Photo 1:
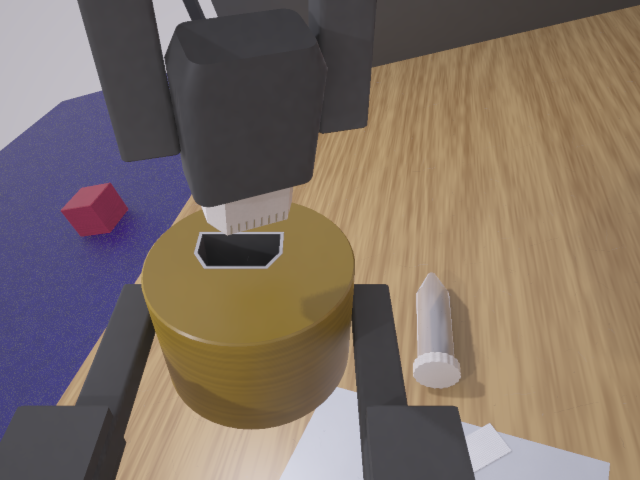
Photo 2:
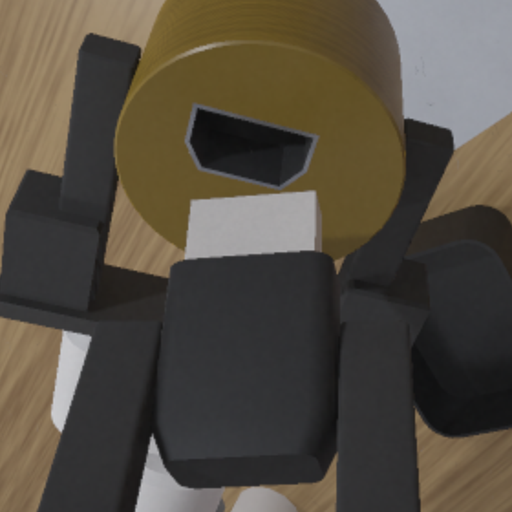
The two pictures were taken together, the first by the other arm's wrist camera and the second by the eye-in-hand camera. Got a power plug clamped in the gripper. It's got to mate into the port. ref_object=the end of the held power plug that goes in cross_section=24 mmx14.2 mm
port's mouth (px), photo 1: (238, 249)
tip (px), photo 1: (249, 207)
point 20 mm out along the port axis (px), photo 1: (231, 194)
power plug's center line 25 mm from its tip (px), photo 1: (248, 139)
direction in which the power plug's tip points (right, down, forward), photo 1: [-0.10, 0.58, 0.81]
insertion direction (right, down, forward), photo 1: [0.00, 0.75, 0.66]
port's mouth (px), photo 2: (248, 150)
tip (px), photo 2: (260, 216)
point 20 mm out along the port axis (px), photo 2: (237, 212)
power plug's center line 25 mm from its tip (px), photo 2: (253, 329)
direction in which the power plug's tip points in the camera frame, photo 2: [-0.01, -0.82, 0.57]
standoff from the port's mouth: 17 mm
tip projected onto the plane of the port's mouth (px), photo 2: (267, 163)
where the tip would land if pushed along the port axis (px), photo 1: (254, 254)
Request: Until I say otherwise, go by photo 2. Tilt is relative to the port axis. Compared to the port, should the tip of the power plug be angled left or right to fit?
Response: Right.
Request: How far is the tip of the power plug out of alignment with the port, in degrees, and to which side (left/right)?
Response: 4 degrees, left
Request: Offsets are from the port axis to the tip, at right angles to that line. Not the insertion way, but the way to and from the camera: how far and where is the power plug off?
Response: 3 mm too far from the camera
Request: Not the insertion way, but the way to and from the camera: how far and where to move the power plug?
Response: 3 mm closer to the camera
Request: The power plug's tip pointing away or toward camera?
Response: toward
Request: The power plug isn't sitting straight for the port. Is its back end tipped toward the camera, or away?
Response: Away
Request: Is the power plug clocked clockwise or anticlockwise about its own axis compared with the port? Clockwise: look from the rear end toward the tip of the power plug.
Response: anticlockwise
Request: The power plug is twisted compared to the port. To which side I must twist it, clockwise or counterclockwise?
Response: Clockwise
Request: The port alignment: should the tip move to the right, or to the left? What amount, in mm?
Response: 4 mm left
